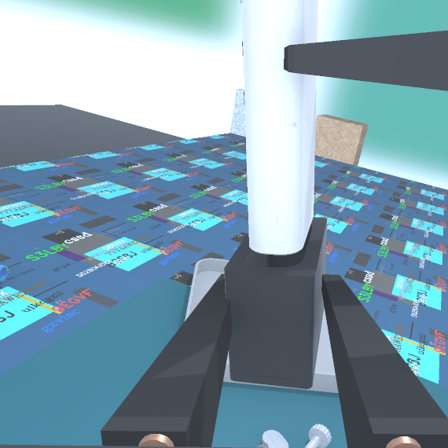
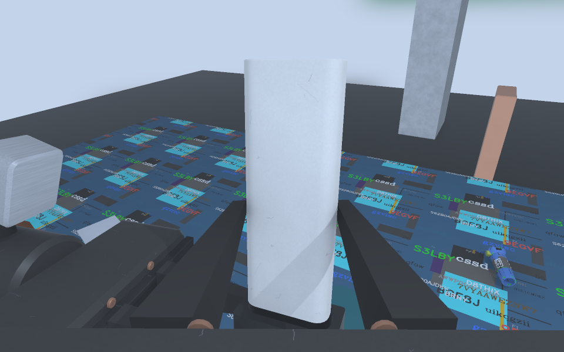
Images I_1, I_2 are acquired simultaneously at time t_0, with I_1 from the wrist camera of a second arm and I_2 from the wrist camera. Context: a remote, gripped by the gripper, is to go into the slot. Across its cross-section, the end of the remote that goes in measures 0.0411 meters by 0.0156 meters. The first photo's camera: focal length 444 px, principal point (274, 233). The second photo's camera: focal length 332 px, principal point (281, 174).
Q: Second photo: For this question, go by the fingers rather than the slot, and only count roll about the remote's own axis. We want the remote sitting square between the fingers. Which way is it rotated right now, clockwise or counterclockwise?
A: Right now it's rotated clockwise, by 20°.

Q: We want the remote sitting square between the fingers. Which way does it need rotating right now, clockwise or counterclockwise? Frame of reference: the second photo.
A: It needs rotating counterclockwise, by 20°.
